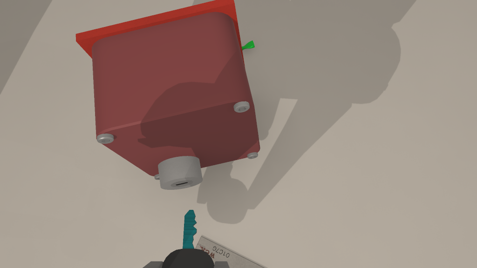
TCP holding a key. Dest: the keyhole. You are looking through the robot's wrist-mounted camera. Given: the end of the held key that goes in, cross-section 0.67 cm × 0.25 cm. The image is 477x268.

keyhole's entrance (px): [181, 183]
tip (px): [191, 210]
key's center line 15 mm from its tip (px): [189, 239]
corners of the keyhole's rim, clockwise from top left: [175, 184], [187, 181], [188, 182], [176, 185]
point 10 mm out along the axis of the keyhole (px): [184, 200]
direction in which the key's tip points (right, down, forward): [0.00, -0.92, 0.39]
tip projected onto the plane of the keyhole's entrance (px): [186, 179]
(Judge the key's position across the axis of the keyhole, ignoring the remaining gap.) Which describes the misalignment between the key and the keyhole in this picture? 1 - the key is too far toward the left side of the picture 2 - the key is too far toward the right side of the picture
2
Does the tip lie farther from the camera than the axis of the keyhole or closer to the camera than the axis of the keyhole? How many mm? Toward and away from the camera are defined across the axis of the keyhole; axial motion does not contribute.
Unclear from this view: somewhere between 10.0 mm closer and 0.0 mm. I'd look again from closer, or from another side.
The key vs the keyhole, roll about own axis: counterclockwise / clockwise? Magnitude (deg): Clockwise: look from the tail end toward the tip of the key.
Hard to tell from this view: somewhere between 35° clockwise and 2° counterclockwise. A closer look or another angle would help.
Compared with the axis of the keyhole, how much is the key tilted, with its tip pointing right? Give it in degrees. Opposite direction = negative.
12
